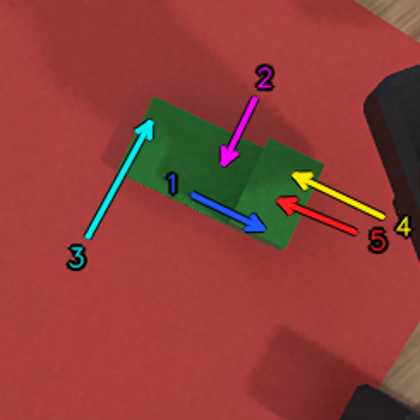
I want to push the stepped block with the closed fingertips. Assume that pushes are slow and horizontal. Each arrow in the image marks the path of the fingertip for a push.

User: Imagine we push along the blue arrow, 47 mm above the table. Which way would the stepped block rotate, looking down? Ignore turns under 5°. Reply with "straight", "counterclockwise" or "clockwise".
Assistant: counterclockwise
